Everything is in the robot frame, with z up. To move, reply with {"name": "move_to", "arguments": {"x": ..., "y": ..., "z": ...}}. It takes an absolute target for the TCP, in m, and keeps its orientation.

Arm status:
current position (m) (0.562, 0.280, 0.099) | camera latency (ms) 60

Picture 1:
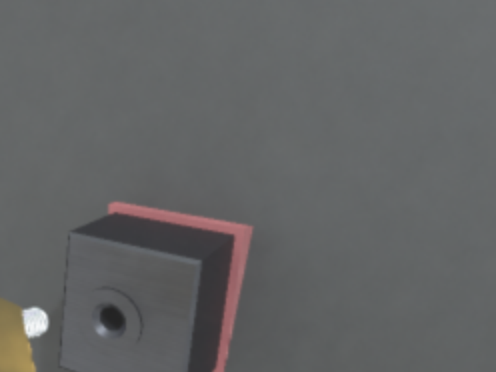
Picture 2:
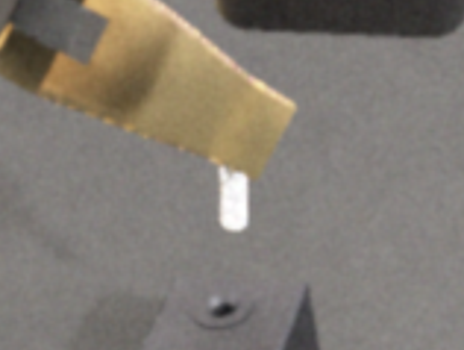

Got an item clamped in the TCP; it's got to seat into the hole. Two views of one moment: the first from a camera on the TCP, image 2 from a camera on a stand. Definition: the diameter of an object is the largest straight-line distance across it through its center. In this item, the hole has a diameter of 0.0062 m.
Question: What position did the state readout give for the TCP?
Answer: (0.562, 0.280, 0.099)
